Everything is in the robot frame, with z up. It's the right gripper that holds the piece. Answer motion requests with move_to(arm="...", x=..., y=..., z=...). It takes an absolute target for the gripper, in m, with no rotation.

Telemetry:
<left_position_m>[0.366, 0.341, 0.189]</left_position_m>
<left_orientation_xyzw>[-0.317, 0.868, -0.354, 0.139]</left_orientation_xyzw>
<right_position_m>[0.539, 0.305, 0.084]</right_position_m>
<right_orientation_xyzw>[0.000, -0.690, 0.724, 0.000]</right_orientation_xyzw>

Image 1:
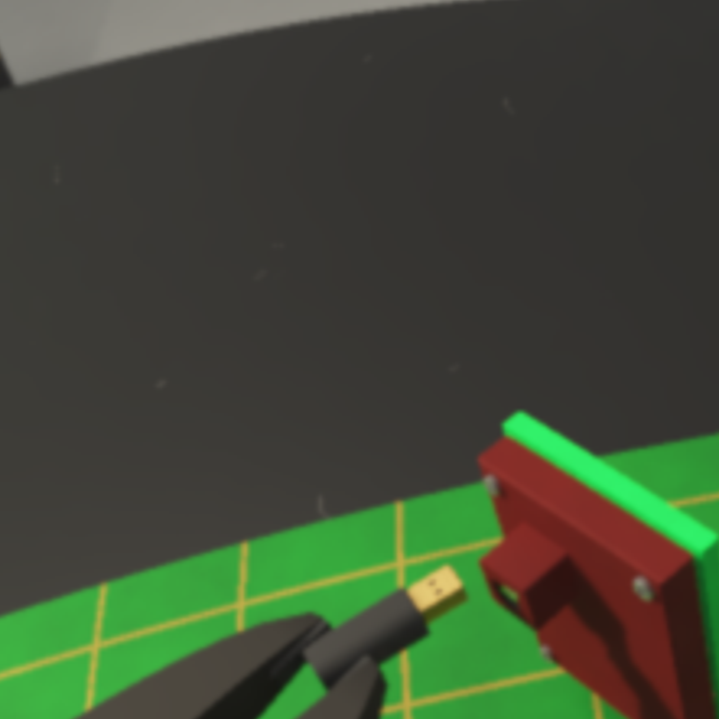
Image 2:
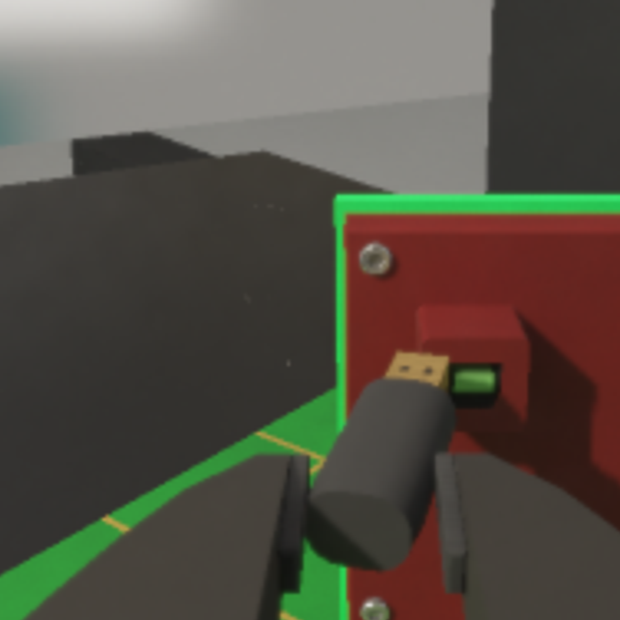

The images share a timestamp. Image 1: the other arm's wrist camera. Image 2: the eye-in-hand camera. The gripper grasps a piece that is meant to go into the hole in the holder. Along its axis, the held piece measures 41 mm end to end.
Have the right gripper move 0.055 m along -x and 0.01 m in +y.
move_to(arm="right", x=0.484, y=0.315, z=0.084)
